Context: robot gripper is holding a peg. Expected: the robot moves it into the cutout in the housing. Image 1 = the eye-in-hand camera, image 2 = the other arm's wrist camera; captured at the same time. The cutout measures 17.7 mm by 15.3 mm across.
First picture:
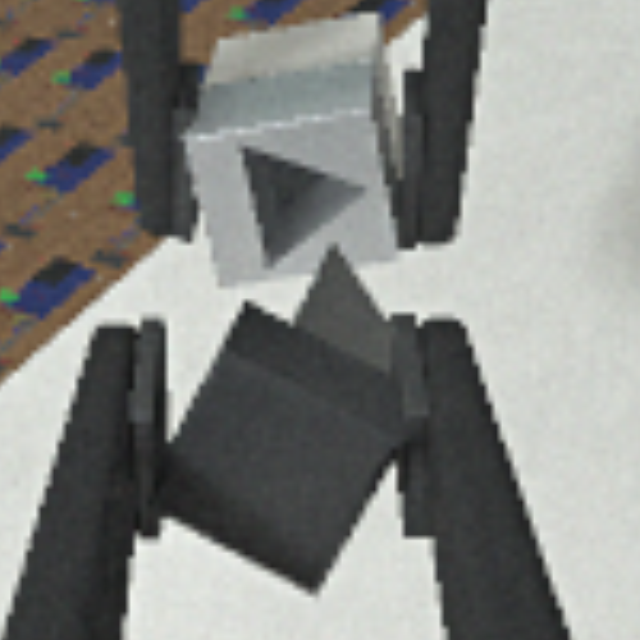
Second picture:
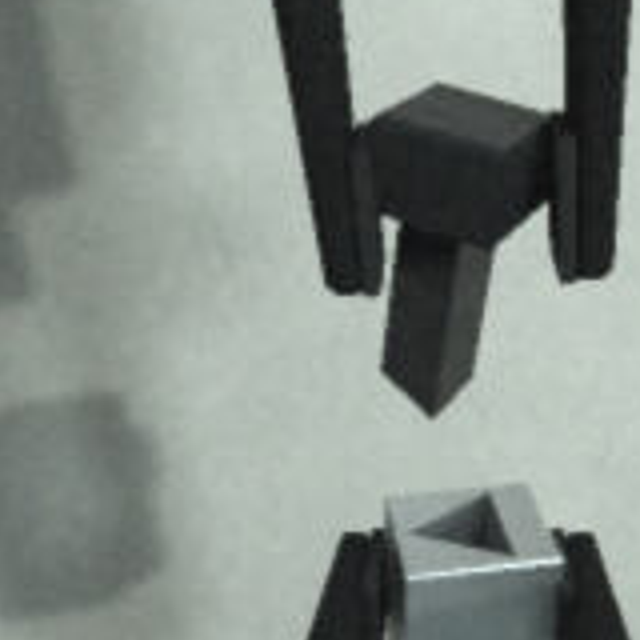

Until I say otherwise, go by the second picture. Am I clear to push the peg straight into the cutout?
No. Swing the peg's rear end 7° to the left and 3° further from the camera, pivoting on its tip. Turn it 36° anticlockwise, as seen from its rear end. Shift the peg 7 mm to the right and 4 mm nearer to the camera. Then guide it straight in.
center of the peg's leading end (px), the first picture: (338, 307)
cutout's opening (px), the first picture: (292, 201)
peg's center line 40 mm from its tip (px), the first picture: (272, 465)
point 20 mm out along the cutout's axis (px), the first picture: (280, 266)
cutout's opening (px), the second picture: (470, 526)
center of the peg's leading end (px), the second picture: (428, 389)
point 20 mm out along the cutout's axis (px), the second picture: (474, 417)
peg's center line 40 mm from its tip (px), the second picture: (467, 133)
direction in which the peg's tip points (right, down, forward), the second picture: [-0.14, 0.83, 0.54]
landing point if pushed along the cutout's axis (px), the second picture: (426, 511)
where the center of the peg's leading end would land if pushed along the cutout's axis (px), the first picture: (346, 230)
